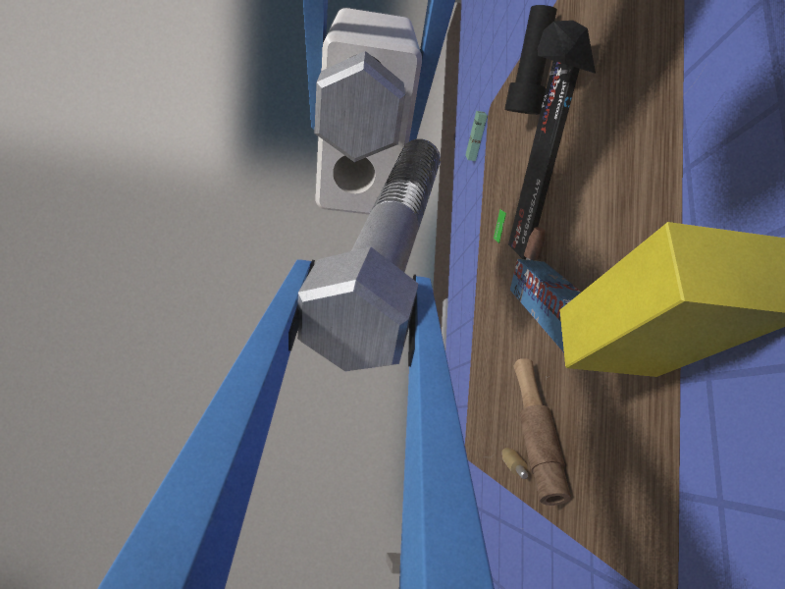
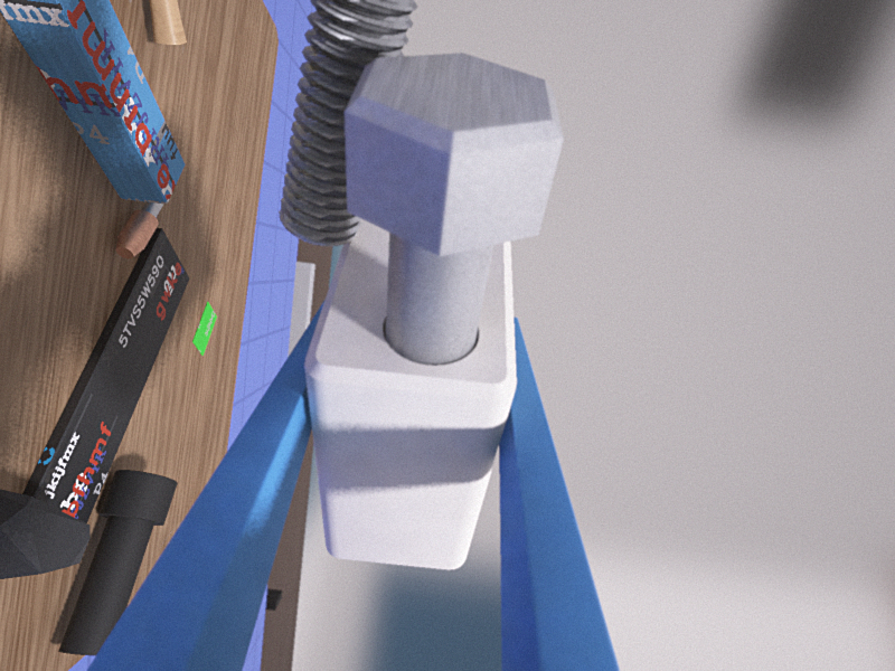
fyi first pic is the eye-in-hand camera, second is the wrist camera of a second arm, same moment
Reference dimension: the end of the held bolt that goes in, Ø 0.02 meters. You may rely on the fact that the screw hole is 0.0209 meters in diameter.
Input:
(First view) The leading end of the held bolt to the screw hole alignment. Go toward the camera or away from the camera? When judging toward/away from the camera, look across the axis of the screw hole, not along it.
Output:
Away
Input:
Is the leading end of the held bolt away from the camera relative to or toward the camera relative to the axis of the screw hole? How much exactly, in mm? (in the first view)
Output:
Toward, 8.5 mm
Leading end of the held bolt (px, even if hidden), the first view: [420, 158]
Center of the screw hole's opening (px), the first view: [354, 174]
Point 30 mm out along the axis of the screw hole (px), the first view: [351, 201]
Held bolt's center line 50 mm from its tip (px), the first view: [400, 206]
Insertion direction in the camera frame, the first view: [-0.02, -0.61, 0.79]
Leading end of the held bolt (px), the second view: [319, 224]
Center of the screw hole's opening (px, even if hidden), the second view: [444, 217]
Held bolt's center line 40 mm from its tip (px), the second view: [352, 62]
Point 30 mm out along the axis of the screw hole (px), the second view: [456, 107]
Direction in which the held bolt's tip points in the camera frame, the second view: [-0.32, 0.70, 0.64]
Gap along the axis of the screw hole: 2.2 mm
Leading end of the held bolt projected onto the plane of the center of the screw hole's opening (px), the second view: [319, 231]
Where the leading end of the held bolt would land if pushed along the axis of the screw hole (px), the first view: [420, 156]
